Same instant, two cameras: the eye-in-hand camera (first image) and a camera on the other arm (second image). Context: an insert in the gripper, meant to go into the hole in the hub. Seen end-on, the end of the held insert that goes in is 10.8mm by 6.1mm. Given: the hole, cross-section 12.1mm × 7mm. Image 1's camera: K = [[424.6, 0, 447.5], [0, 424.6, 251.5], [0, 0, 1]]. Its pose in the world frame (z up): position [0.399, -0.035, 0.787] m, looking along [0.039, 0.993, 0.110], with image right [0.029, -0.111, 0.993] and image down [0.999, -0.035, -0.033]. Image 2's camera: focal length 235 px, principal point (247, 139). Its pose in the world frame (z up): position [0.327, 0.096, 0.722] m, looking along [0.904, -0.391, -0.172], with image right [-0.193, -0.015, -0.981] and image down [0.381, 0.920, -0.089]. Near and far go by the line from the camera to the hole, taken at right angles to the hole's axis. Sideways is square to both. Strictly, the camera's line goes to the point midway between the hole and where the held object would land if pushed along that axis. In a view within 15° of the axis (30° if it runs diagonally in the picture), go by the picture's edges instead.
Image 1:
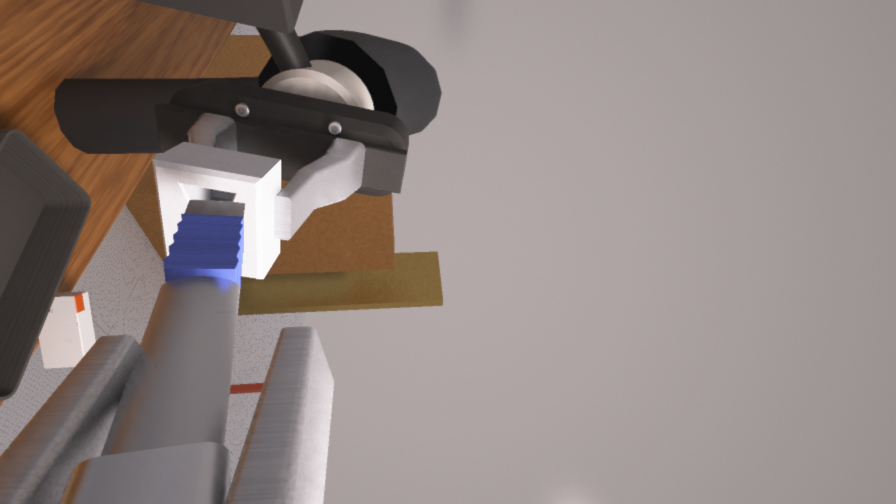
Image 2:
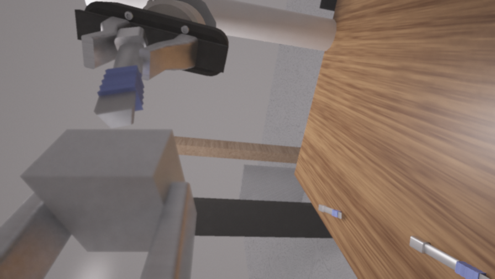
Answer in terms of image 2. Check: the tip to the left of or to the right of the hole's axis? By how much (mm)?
left, 7.4 mm
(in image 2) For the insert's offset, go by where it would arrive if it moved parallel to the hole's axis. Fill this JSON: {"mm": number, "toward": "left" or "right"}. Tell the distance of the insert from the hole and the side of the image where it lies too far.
{"mm": 7.4, "toward": "left"}
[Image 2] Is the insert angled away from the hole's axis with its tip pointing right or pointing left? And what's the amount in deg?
right, 14°
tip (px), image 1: (219, 211)
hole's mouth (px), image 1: (208, 202)
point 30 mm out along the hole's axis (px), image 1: (134, 267)
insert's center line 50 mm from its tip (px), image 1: (180, 380)
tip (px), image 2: (118, 119)
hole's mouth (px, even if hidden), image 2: (131, 152)
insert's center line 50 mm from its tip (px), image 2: (129, 57)
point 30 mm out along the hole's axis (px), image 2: (163, 96)
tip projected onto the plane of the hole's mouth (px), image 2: (100, 141)
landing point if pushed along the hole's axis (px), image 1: (237, 194)
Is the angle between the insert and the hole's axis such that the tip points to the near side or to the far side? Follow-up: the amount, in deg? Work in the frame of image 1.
far side, 12°
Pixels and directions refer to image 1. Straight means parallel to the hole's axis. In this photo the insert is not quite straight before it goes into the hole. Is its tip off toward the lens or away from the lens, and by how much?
Away from the lens, 12°
